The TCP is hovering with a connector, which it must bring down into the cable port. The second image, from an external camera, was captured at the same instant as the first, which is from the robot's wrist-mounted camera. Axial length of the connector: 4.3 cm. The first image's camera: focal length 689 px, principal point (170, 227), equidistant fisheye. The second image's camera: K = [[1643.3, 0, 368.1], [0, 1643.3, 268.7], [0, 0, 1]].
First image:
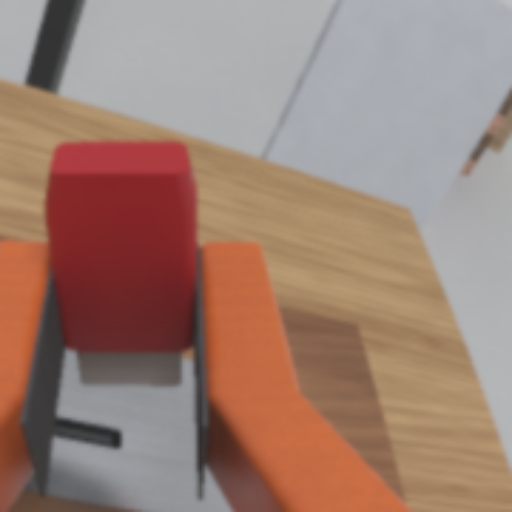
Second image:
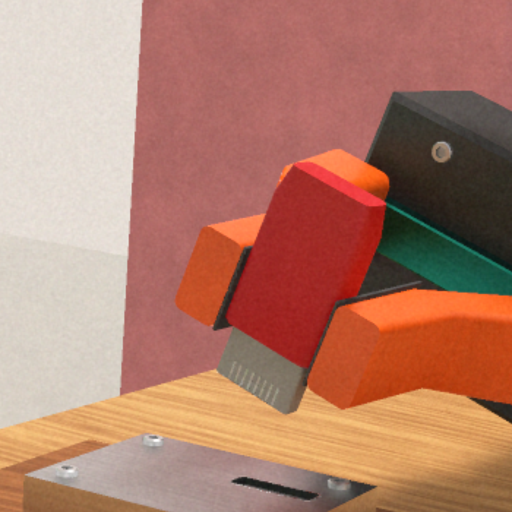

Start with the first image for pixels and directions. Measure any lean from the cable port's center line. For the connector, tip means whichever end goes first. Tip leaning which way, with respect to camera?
Away from the camera.
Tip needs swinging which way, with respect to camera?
Toward the camera.
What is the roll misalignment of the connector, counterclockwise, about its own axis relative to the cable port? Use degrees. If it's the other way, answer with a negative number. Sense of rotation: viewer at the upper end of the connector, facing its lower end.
-1
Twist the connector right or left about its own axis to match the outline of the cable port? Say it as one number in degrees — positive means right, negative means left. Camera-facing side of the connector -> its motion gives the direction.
1
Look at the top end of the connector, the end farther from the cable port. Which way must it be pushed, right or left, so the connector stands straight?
Right
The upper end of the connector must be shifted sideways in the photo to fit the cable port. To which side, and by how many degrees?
Right, 18°
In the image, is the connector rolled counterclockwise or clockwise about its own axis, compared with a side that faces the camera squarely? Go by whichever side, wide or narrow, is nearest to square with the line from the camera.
Clockwise
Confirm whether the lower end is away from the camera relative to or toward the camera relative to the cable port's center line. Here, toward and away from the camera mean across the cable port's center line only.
Away
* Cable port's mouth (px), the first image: (77, 431)
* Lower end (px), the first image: (131, 376)
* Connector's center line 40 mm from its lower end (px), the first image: (120, 175)
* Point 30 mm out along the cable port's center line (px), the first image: (122, 323)
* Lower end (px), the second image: (256, 391)
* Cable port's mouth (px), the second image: (274, 488)
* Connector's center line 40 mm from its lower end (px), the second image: (333, 198)
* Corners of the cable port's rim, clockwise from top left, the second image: (228, 482), (242, 476), (321, 495), (308, 501)
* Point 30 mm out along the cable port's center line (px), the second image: (286, 331)
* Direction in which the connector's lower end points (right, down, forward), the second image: [-0.37, 0.88, 0.30]
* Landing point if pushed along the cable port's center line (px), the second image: (249, 483)
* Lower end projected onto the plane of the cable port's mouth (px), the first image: (104, 434)
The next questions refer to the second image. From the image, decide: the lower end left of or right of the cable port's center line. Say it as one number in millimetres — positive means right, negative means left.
-4.7
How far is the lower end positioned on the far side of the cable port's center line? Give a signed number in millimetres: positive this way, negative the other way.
2.1
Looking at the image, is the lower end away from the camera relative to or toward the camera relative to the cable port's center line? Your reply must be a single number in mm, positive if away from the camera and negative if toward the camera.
2.1
